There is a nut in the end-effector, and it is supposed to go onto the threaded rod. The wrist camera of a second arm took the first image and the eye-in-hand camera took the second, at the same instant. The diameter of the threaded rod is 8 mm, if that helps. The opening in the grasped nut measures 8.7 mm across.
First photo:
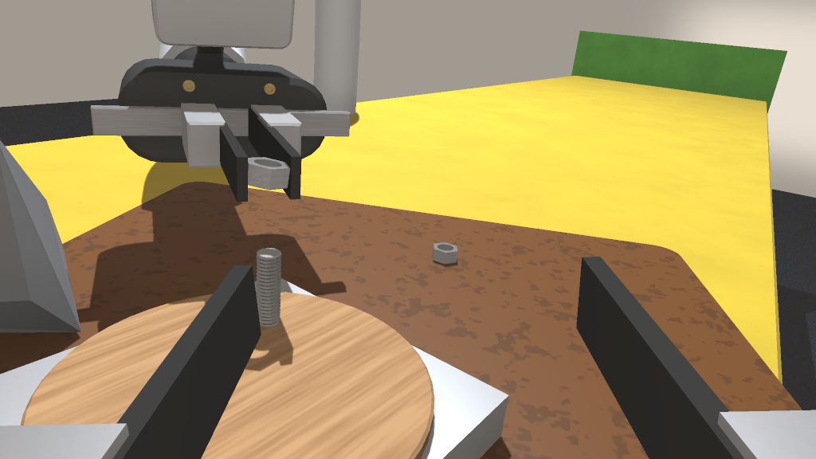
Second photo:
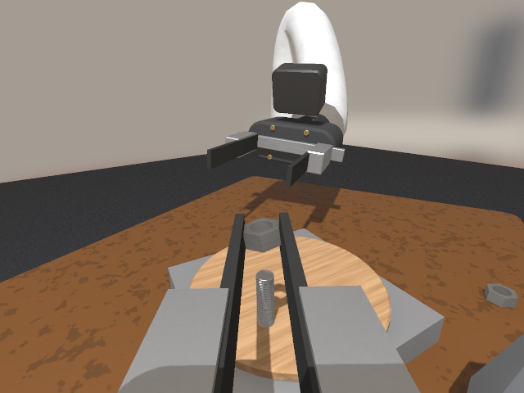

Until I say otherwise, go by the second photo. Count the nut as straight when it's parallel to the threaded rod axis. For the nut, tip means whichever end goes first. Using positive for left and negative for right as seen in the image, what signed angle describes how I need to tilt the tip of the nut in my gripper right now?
7°

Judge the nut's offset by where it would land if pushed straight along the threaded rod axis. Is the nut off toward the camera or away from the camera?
toward the camera
